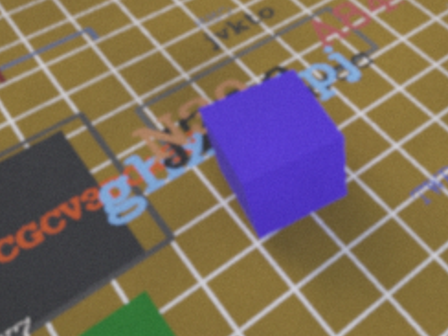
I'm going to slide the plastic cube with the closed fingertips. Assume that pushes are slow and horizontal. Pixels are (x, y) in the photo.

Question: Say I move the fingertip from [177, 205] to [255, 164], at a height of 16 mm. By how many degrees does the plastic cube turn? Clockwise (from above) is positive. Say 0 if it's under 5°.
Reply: 0
